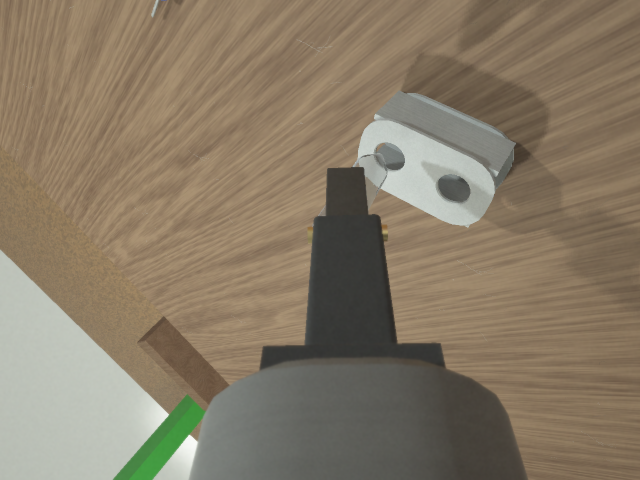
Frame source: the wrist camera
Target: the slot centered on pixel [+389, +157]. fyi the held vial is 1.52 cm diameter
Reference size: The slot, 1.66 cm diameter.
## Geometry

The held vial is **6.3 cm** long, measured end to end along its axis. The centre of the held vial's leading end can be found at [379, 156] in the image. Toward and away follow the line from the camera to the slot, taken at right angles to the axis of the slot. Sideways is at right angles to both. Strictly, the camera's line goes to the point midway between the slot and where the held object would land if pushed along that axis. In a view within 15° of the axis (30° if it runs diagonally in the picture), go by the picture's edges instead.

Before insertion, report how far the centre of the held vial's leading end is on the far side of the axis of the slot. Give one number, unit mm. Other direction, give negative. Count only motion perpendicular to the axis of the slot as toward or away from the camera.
-12

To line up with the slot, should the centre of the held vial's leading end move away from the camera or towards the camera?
Away

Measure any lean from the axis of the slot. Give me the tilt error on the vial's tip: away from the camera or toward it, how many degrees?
Away from the camera, 12°

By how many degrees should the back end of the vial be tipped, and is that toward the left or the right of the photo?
5°, toward the left.

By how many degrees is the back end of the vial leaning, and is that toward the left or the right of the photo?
5°, toward the right.

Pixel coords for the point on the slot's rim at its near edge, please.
[398, 148]

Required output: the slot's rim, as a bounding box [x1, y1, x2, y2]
[374, 143, 404, 171]

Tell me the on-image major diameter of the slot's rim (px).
33 px

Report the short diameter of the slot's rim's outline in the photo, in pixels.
25 px

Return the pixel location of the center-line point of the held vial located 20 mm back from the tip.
[366, 177]

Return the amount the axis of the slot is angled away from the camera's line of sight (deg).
42°

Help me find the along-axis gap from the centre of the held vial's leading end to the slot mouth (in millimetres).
18 mm

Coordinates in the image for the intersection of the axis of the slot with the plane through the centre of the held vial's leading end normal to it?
[372, 176]

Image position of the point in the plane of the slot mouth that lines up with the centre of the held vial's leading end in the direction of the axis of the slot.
[396, 138]
